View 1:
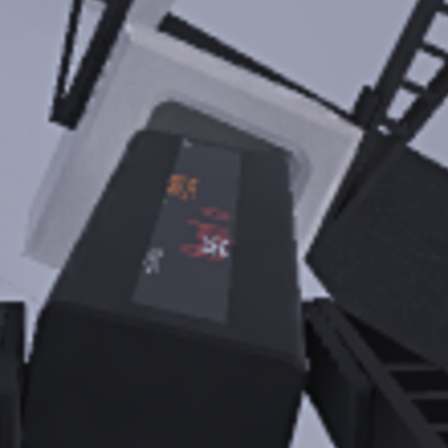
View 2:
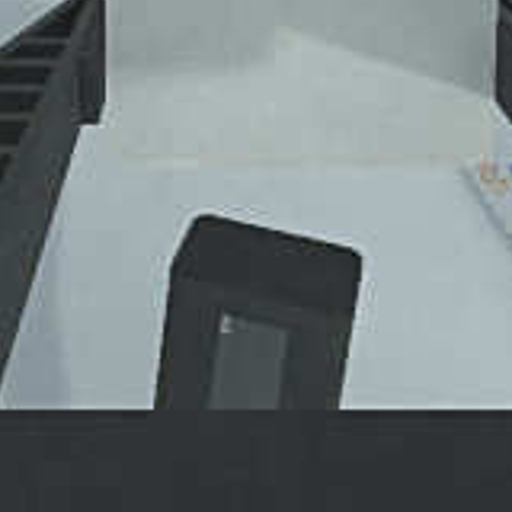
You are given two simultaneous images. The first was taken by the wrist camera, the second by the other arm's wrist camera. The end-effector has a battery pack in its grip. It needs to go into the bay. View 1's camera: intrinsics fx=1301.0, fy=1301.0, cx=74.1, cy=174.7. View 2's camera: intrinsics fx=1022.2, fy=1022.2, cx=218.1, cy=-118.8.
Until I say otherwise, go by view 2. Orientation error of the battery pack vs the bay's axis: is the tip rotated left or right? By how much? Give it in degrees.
Right, 7.1°
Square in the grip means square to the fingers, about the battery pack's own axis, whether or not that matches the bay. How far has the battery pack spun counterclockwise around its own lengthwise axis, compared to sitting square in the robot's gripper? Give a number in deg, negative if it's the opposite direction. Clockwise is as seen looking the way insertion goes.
-11.4
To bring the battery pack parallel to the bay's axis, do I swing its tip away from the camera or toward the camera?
Away
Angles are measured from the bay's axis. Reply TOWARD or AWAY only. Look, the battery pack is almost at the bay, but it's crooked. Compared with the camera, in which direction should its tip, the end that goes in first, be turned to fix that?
AWAY
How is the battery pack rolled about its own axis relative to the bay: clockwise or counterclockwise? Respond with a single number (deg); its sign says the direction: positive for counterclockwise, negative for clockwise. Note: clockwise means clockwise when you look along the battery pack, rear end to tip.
12.8
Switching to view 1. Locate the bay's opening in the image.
(211, 176)
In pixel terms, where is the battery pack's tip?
(202, 191)
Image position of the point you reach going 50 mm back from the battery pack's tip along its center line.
(185, 274)
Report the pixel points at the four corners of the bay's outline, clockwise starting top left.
(160, 94), (307, 159), (261, 257), (115, 193)
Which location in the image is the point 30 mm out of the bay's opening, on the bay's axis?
(230, 208)
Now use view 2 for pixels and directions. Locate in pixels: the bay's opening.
(299, 120)
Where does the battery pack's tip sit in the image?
(269, 258)
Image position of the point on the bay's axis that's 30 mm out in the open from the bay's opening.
(297, 307)
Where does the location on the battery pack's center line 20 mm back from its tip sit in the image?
(253, 370)
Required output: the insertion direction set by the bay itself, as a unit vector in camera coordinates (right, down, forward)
[0.00, -0.99, -0.13]
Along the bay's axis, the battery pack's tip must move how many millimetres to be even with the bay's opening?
22.2 mm
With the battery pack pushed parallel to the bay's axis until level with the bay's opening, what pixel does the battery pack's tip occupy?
(270, 119)
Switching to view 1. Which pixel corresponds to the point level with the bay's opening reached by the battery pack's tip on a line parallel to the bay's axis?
(190, 169)
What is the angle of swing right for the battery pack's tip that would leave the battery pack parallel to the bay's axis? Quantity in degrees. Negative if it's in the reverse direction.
-8.4
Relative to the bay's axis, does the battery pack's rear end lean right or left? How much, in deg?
Left, 8.4°
